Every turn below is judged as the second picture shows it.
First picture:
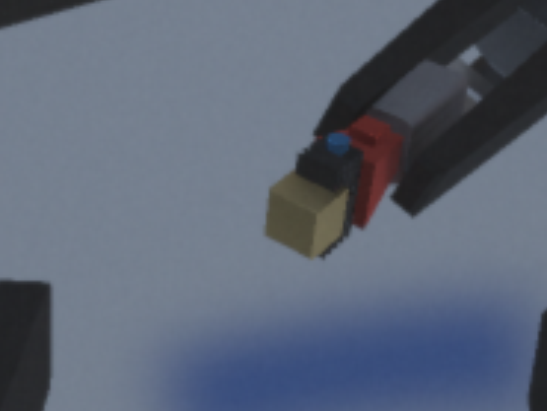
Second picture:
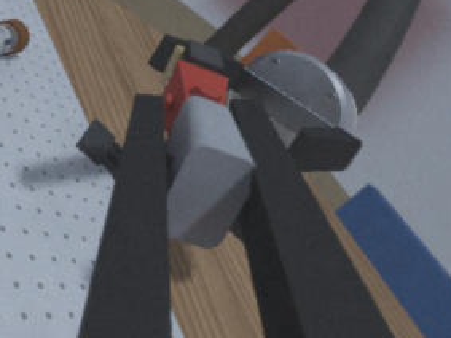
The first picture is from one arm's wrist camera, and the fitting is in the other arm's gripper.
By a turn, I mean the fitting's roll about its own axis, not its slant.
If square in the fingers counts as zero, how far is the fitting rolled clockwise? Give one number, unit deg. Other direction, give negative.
+19
